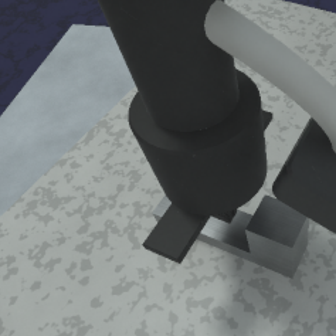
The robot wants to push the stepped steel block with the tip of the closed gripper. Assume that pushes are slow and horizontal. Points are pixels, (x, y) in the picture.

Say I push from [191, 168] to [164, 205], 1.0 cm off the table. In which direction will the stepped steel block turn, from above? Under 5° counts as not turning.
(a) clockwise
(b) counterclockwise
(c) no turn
b
